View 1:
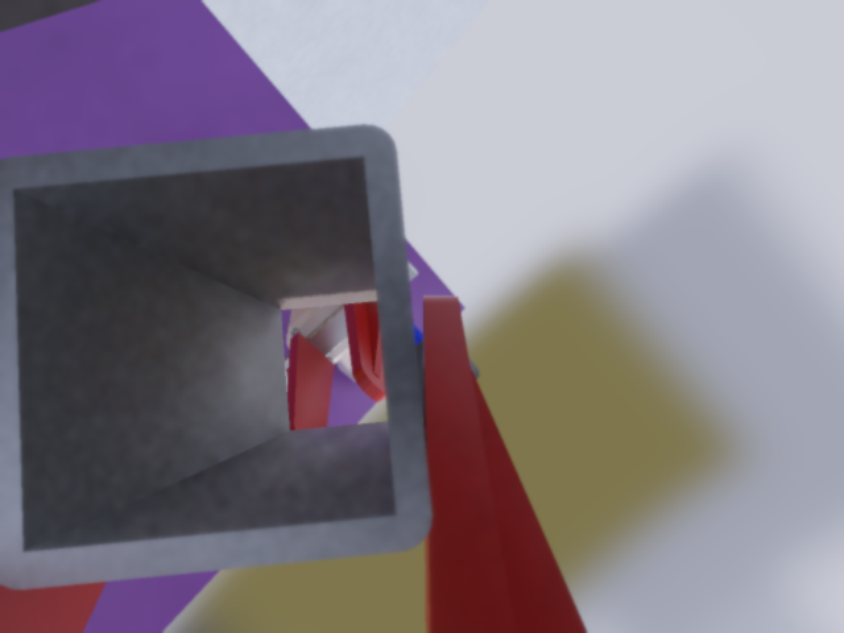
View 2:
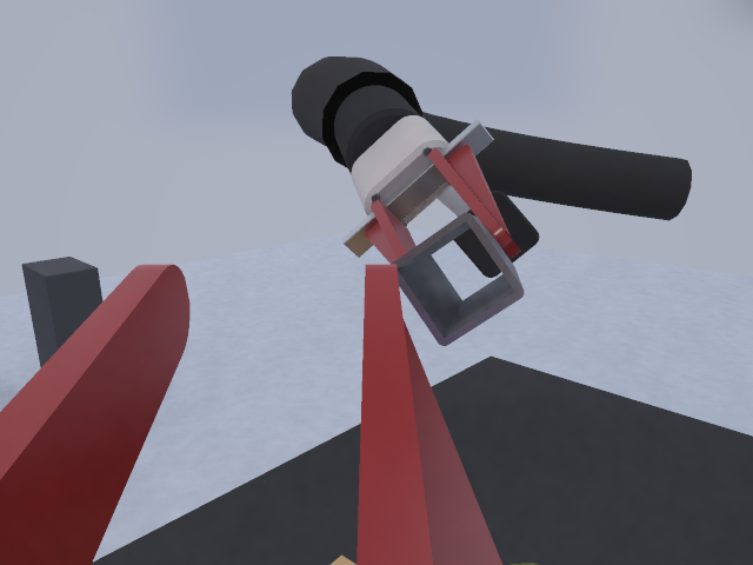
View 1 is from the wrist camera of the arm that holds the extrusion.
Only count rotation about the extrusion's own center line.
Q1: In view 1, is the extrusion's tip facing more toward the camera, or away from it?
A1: Away
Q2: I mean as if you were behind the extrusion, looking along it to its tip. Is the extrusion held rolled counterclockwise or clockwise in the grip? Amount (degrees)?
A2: Counterclockwise, 5 deg
